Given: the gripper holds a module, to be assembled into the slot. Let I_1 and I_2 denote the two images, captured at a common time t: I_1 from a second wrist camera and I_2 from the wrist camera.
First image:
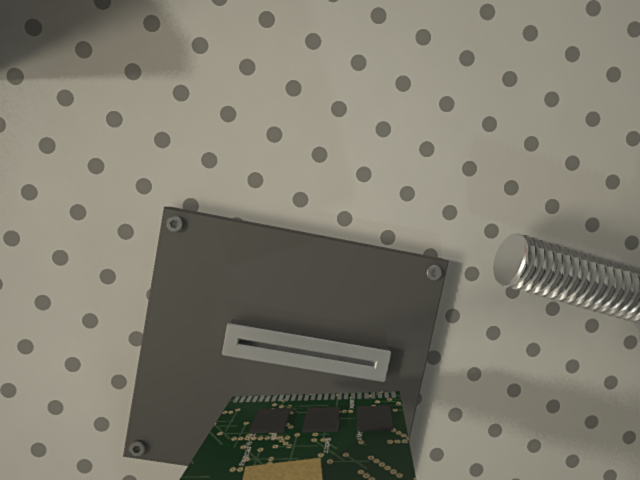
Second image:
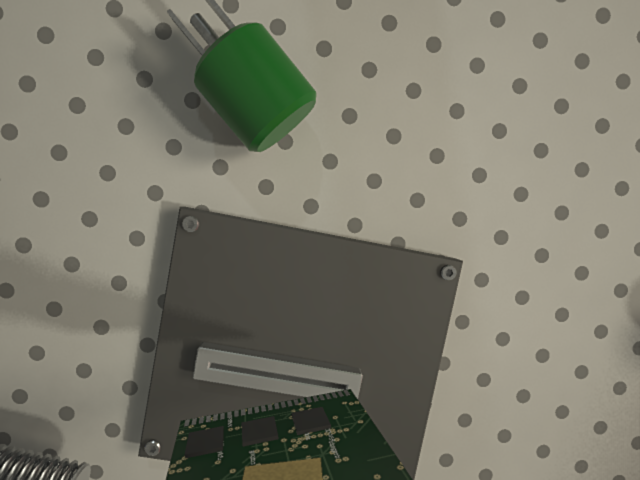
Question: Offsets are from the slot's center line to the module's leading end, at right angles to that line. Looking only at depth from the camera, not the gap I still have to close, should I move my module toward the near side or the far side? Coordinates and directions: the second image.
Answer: Toward the far side.
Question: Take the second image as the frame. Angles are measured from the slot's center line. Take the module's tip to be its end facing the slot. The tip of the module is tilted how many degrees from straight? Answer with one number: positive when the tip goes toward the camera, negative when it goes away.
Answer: -3°
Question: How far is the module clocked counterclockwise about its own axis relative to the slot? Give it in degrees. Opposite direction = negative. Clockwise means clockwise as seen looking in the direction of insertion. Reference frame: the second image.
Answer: 16
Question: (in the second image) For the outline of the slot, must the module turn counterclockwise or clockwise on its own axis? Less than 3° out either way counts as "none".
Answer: Clockwise
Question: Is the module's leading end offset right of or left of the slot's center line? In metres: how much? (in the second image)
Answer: 0.002 m left
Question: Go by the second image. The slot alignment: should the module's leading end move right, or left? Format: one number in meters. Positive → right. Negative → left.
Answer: 0.002
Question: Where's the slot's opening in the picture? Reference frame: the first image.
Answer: [307, 353]
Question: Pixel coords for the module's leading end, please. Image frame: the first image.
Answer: [314, 395]
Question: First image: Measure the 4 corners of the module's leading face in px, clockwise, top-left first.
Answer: [234, 395], [397, 390], [397, 395], [235, 400]
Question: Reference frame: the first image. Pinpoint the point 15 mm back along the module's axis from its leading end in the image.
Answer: [307, 423]
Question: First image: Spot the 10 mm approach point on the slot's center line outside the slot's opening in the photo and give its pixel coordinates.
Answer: [308, 364]
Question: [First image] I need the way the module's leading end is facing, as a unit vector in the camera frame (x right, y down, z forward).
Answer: [0.11, -0.12, 0.99]
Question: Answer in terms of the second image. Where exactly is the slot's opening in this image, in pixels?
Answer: [278, 377]
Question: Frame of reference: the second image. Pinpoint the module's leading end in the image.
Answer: [269, 406]
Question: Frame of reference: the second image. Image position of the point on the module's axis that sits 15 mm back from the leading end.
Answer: [274, 431]
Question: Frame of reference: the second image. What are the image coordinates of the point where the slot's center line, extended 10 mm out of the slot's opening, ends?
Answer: [277, 389]
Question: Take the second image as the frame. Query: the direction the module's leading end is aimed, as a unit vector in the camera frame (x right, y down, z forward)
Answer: [-0.21, -0.06, 0.98]
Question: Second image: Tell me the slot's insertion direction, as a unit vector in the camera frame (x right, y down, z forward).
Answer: [-0.05, -0.09, 0.99]
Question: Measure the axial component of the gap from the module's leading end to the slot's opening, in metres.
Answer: 0.027
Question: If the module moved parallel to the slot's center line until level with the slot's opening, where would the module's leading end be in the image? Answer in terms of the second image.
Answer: [274, 369]
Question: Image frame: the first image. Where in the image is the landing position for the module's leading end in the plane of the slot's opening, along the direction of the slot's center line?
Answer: [311, 361]
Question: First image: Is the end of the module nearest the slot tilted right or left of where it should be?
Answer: right
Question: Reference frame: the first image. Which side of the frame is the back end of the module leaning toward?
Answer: Left
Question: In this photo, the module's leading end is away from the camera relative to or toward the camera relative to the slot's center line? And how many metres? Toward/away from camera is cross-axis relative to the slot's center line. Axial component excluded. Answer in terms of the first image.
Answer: 0.003 m away
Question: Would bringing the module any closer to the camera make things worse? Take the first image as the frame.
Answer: No
